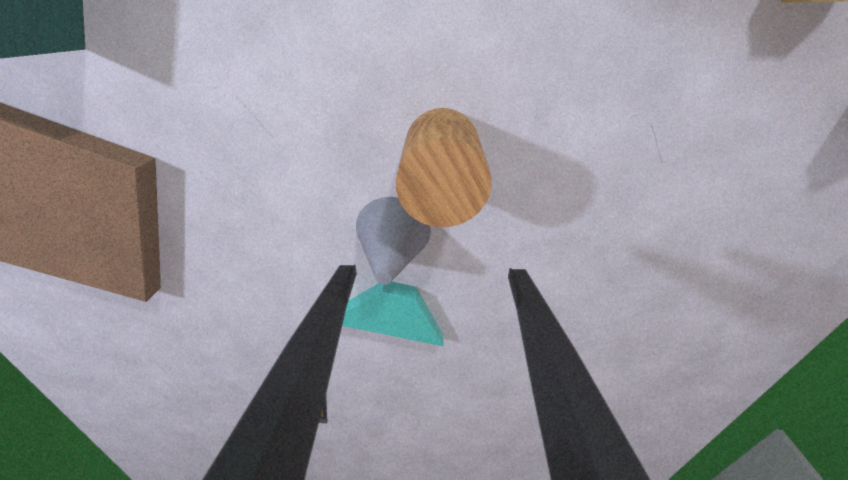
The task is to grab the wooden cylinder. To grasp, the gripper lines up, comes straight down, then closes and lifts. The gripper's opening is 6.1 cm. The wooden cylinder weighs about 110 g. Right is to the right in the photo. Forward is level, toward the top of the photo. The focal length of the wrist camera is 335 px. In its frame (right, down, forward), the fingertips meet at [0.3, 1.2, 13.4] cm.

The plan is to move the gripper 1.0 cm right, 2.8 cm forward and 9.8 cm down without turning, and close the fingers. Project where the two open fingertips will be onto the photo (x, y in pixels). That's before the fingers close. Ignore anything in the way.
[400, 129] and [503, 130]

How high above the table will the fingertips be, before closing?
5.6 cm

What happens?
It slips out as the fingers close.

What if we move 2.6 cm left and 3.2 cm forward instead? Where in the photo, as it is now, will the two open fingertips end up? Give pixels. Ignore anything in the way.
[271, 196] and [445, 199]

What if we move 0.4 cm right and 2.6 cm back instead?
[371, 314] and [509, 318]
